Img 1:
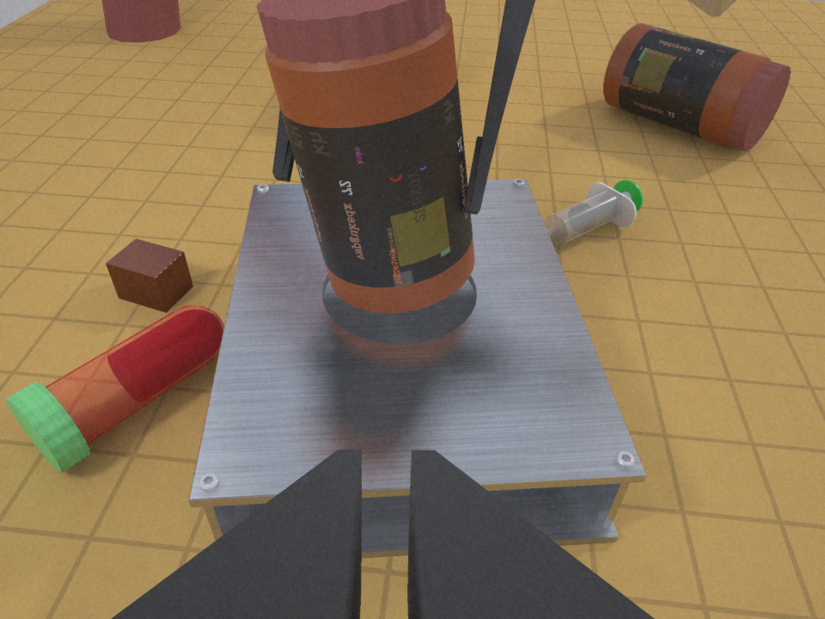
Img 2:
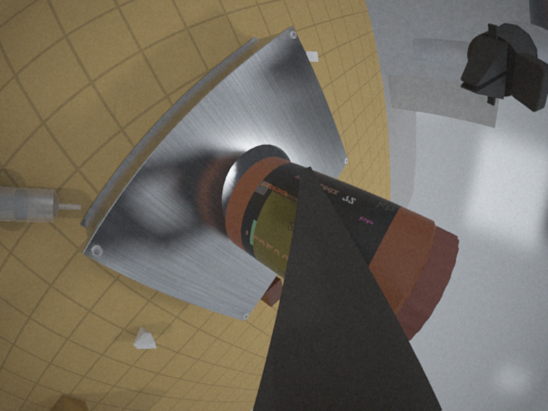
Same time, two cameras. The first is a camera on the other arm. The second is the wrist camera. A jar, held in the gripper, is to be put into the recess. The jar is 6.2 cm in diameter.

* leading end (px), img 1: [402, 267]
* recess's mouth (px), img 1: [399, 289]
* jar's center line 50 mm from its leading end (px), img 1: [382, 162]
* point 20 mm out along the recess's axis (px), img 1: [400, 251]
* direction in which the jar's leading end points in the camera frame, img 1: [0.14, 0.75, 0.65]
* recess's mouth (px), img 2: [263, 192]
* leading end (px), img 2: [261, 203]
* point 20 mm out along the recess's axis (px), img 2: [285, 201]
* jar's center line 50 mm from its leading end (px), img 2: [328, 238]
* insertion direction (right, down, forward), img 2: [-0.71, -0.29, 0.65]
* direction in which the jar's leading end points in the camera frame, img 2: [-0.75, -0.39, 0.53]
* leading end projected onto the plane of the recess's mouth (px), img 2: [255, 200]
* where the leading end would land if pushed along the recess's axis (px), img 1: [402, 278]

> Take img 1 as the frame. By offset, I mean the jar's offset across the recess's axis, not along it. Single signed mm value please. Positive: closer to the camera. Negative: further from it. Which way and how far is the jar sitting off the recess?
-8

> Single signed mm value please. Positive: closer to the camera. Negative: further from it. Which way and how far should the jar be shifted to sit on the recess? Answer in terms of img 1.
8

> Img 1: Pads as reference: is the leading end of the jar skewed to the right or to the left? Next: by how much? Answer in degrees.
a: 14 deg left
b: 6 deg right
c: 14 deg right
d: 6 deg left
c

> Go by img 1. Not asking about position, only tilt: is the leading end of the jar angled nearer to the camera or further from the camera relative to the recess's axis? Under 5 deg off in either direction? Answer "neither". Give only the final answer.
neither

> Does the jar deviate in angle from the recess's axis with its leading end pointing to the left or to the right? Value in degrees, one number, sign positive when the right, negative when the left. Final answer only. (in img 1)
9

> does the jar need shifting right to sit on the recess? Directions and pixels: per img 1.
no

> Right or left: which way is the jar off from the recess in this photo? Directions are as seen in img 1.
It's off to the right.

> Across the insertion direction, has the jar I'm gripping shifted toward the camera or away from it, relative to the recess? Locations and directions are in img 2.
It has shifted toward the camera.

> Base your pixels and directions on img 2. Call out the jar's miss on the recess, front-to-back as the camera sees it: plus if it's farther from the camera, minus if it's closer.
-4 mm
